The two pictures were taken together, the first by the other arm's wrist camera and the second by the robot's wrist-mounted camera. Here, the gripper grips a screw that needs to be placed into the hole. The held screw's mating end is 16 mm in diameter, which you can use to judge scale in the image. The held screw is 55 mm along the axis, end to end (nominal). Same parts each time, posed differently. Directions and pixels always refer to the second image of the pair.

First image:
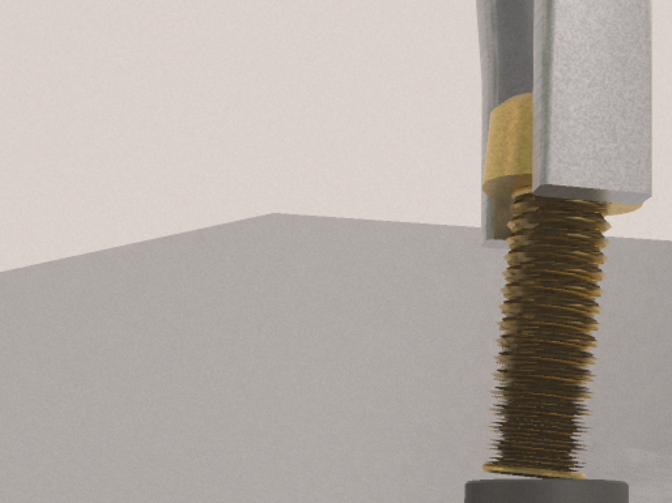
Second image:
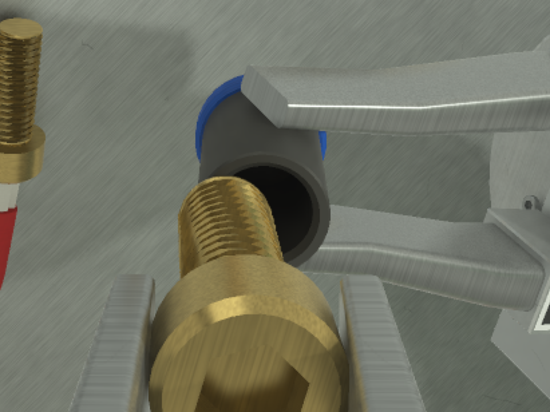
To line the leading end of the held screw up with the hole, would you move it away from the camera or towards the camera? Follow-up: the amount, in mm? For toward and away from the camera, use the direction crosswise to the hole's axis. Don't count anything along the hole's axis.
0.1 mm towards
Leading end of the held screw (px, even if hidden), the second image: (224,218)
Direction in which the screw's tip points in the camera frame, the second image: [-0.06, -0.14, 0.99]
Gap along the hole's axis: 1.0 mm

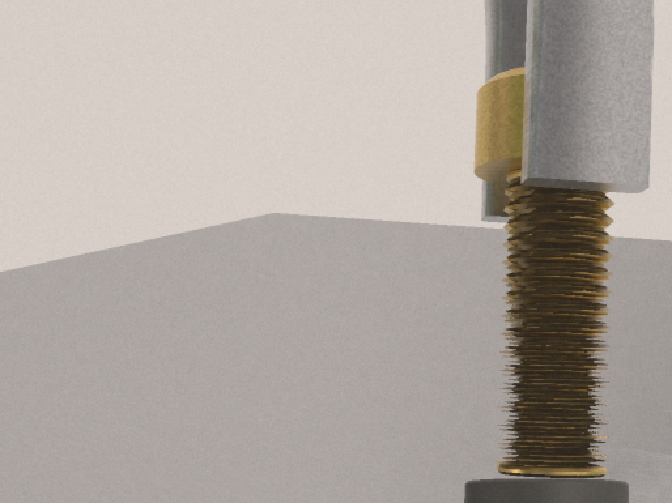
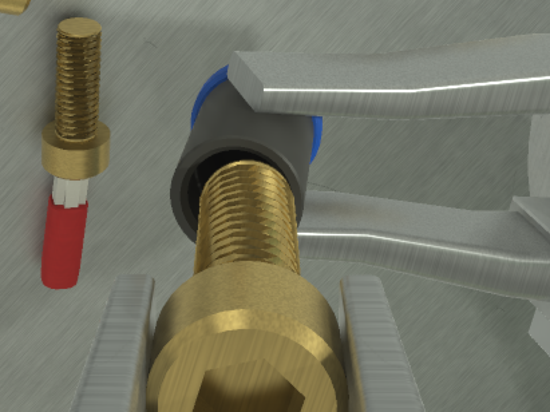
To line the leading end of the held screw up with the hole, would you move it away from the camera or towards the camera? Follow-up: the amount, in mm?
0.7 mm away
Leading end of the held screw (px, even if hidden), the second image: (247,201)
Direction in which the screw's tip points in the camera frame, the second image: [0.01, -0.22, 0.98]
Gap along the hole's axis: 1.0 mm
